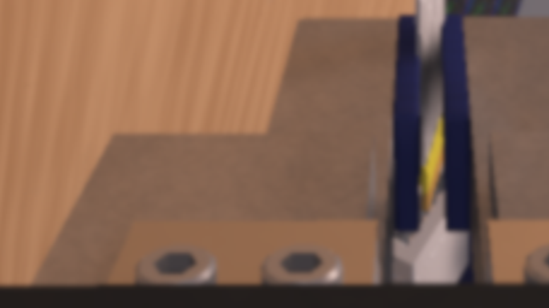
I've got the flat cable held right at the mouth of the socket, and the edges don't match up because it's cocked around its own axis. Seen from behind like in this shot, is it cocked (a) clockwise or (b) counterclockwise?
b
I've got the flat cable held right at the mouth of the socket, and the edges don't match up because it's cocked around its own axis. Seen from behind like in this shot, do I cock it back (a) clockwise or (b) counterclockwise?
a
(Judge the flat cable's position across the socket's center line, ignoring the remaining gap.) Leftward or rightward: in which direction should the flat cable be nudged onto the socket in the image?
Leftward
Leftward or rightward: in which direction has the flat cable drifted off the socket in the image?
Rightward
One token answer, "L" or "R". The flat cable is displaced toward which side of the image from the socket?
R
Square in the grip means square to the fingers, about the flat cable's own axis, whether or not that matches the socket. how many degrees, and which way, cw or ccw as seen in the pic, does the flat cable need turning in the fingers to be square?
15° ccw
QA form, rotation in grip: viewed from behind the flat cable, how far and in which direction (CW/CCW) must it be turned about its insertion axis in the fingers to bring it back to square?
15° CCW
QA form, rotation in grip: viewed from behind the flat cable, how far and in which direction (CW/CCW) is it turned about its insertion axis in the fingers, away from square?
15° CW
